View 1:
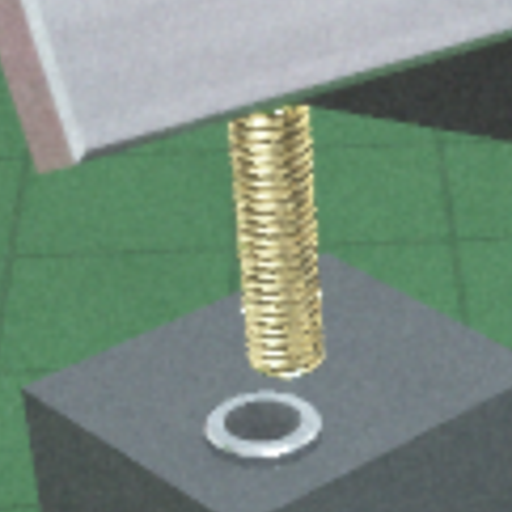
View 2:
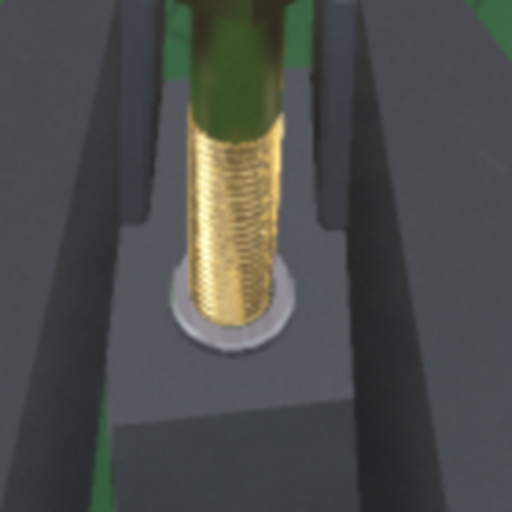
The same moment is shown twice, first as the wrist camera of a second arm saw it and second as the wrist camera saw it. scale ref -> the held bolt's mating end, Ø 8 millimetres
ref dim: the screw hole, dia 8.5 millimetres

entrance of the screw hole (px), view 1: [262, 420]
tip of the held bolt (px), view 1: [286, 359]
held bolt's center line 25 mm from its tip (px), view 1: [270, 139]
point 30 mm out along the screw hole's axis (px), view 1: [242, 169]
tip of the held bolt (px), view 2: [230, 289]
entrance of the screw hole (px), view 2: [232, 287]
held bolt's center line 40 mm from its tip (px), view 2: [237, 29]
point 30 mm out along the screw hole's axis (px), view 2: [237, 112]
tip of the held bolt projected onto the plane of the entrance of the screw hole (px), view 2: [228, 349]
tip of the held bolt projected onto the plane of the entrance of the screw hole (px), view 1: [293, 447]

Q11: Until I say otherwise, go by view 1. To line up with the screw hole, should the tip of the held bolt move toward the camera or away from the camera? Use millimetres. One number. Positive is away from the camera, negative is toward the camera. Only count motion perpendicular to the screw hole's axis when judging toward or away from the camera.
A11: +5.7

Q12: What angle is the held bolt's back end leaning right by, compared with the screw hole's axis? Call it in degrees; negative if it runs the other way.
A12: 0

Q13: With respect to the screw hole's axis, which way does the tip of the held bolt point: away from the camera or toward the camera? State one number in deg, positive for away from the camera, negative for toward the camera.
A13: 0
